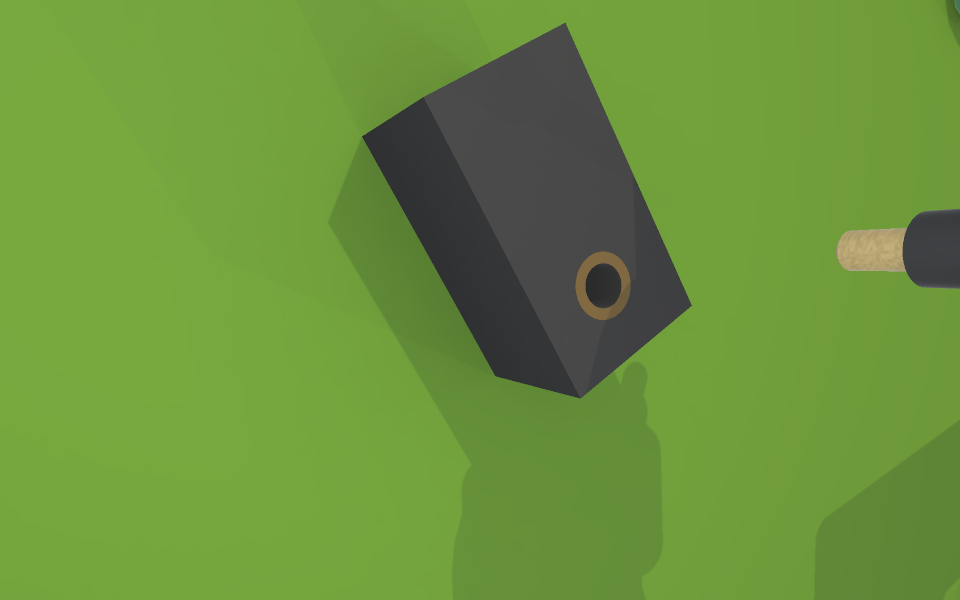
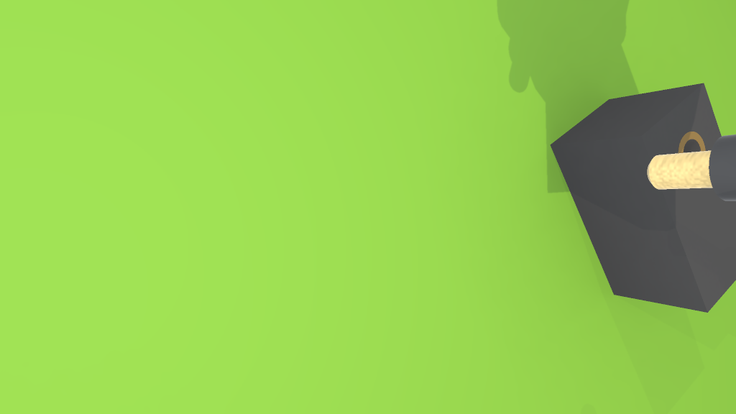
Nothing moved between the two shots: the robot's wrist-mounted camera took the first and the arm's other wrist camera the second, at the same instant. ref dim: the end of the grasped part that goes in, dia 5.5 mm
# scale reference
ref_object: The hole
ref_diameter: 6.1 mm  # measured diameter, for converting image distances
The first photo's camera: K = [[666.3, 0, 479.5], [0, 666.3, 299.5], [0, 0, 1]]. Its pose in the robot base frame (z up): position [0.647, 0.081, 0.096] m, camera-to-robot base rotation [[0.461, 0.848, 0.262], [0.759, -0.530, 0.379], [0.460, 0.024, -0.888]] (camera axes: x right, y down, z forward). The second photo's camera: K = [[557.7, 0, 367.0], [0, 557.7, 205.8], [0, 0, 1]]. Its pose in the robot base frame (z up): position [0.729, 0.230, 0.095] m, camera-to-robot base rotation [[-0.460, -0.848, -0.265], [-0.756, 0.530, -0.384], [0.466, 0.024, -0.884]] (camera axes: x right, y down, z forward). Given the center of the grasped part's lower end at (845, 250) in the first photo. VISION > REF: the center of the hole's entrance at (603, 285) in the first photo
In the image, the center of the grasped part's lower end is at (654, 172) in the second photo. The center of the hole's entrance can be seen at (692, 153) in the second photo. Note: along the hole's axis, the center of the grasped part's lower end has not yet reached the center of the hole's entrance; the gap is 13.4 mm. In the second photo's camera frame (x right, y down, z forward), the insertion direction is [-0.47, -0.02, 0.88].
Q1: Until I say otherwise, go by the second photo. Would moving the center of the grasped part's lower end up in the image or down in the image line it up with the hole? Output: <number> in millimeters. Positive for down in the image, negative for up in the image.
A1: -3.1

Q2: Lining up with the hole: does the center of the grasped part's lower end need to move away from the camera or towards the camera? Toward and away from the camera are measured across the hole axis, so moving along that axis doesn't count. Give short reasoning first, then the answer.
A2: The second photo: tip at (654, 172), hole at (692, 153)
The first photo: tip at (845, 250), hole at (603, 285)
Let g be the gap along the axis, d the offset away from the second photo's camera, and s the offset downward in the second photo
s ≈ 3.1 mm
In the second photo it looks -5.3 mm out along the axis: 0.85 g + 0.53 d - 0.01 s = -5.3
In the first photo it looks 32.8 mm out along the axis: 0.61 g - 0.79 d - 0.05 s = 32.8
Solving: g = 13.4 mm, d = -31.4 mm
Answer: Away
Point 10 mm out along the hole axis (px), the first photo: (654, 286)
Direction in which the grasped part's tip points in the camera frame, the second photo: [-0.51, 0.00, 0.86]
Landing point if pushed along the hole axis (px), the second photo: (586, 174)
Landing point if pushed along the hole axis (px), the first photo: (764, 254)
